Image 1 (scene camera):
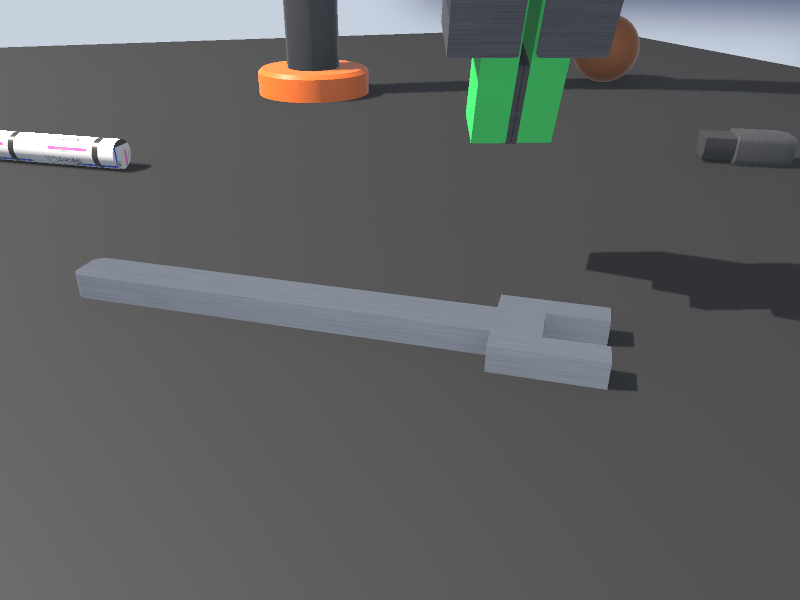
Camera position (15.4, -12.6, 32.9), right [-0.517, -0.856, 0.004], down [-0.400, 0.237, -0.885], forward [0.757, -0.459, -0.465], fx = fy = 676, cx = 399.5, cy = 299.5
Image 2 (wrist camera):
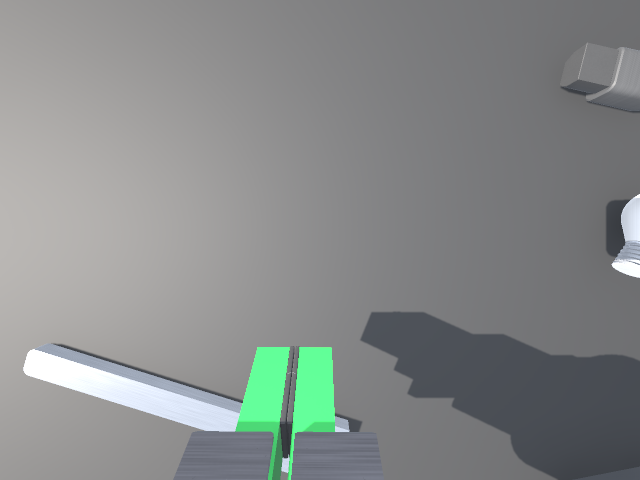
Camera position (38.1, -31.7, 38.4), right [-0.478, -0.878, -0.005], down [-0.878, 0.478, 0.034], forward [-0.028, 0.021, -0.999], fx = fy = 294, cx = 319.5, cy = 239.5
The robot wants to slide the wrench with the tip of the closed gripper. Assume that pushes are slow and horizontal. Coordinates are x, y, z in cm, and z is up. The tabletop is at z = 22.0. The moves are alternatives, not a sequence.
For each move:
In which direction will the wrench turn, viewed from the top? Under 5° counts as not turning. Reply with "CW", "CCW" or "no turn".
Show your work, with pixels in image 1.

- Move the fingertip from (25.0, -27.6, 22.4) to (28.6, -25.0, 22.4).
Center of mass: (348, 311)
Path: (679, 366) to (522, 333)
Looking along the push, its line passes 1.0 cm right of the center of mass.
The fingertip meets that side 76° from head-on, so it slides along it, and the force ends up near the center of mass.
Answer: no turn

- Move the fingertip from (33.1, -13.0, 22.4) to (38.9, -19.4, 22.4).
Center of mass: (348, 311)
Path: (75, 376) to (232, 253)
Looking along the push, its line passes 5.8 cm left of the center of mass.
Pushing on the left turns it clockwise.
Answer: CW

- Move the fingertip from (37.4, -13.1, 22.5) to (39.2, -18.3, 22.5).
Center of mass: (348, 311)
Path: (57, 309) to (201, 255)
Looking along the push, its line passes 7.2 cm left of the center of mass.
Pushing on the left turns it clockwise.
Answer: CW

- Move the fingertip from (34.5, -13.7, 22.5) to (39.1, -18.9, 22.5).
Center of mass: (348, 311)
Path: (92, 343) to (217, 253)
Looking along the push, its line passes 6.4 cm left of the center of mass.
Pushing on the left turns it clockwise.
Answer: CW
